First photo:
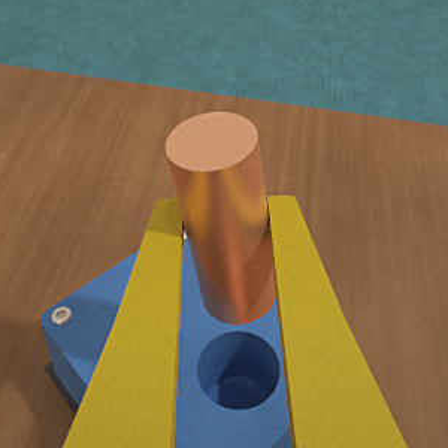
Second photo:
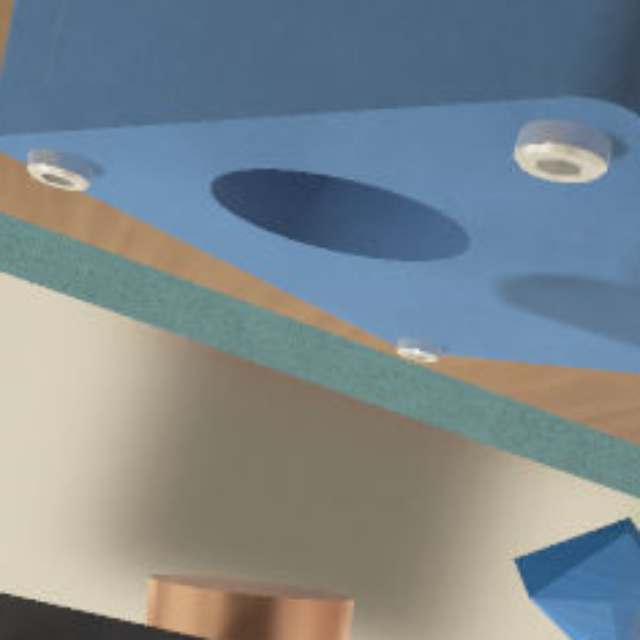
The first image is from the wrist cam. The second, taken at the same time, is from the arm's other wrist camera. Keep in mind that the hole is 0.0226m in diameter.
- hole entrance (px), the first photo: (238, 368)
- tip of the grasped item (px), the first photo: (239, 290)
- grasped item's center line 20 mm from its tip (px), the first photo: (228, 233)
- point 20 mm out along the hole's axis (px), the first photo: (238, 322)
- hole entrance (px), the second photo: (339, 219)
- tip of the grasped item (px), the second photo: (251, 587)
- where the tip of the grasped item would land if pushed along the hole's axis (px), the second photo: (336, 219)
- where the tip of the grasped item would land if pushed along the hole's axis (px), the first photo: (239, 367)
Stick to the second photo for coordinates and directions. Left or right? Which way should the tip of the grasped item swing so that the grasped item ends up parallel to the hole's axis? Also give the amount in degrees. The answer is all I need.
right, 7 degrees
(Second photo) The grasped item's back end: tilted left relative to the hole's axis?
no
